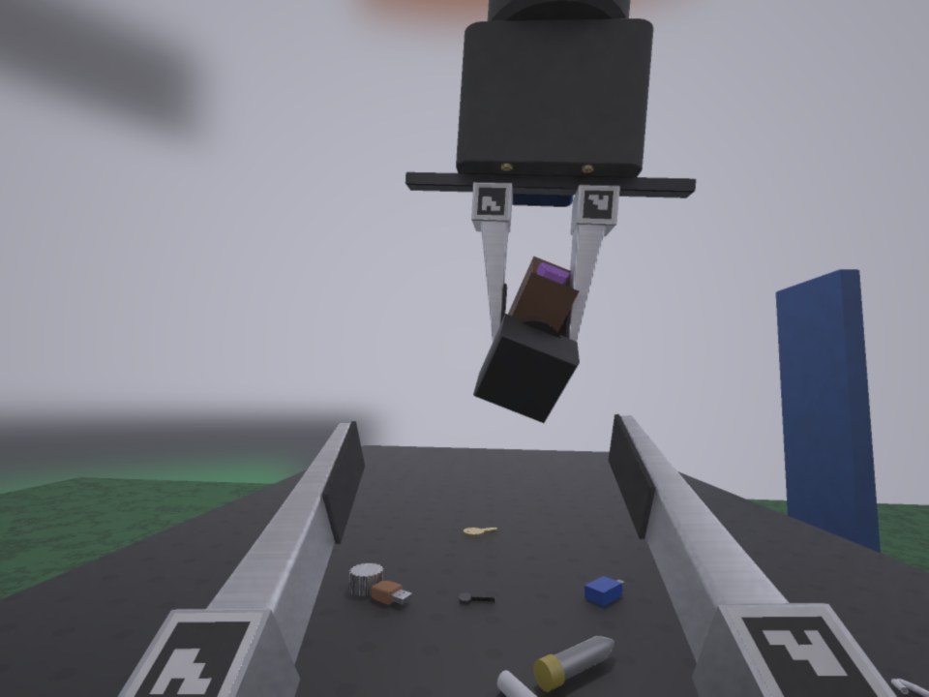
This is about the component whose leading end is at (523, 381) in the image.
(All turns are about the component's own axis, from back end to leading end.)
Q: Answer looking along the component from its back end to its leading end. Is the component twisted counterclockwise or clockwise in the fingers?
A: counterclockwise
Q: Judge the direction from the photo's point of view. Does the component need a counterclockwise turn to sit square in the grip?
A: yes
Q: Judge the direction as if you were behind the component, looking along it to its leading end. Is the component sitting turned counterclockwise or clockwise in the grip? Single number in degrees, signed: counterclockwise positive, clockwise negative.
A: 19
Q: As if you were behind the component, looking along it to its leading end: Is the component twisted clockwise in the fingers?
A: no
